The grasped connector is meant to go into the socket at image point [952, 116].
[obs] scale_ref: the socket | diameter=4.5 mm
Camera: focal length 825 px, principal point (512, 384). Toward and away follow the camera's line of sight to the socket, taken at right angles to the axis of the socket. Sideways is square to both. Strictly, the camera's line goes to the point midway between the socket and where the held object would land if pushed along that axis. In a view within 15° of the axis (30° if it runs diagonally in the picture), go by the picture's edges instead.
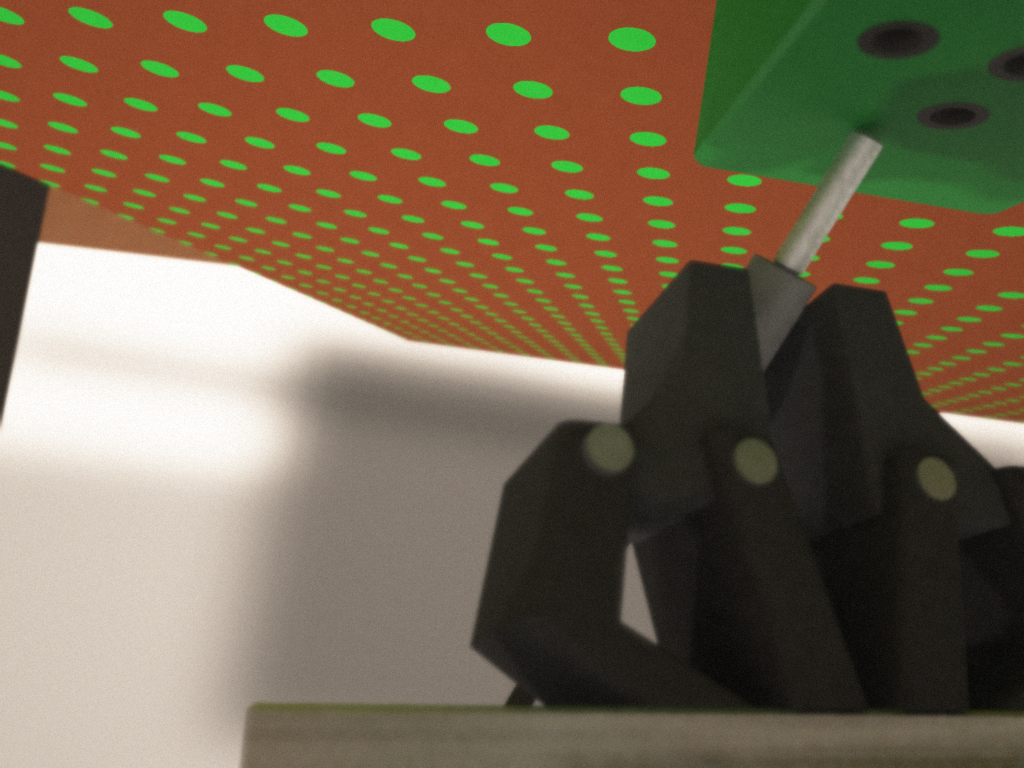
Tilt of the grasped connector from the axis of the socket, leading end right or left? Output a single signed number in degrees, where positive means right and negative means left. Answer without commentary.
26

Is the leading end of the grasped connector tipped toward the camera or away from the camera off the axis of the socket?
Toward

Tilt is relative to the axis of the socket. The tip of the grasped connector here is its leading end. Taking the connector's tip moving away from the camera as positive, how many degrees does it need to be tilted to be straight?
14°

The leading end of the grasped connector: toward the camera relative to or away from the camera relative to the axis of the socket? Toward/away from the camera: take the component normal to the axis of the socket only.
Away

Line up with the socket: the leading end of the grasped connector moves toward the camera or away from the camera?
Toward

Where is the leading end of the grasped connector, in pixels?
(869, 134)

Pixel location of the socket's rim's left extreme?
(929, 116)

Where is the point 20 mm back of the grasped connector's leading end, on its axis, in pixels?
(776, 284)

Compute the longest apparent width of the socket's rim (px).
46 px

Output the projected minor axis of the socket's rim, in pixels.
17 px

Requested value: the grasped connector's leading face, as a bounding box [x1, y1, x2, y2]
[859, 129, 880, 140]

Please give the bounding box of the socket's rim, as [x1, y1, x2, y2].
[929, 107, 976, 124]

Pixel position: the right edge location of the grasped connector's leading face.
(880, 140)

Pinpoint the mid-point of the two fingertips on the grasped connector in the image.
(751, 313)

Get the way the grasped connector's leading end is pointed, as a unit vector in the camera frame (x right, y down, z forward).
[0.44, -0.84, -0.32]

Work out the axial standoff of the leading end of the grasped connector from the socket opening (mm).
1 mm

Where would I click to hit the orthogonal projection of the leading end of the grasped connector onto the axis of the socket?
(951, 123)

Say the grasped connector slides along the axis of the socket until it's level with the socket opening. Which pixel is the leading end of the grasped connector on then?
(870, 127)
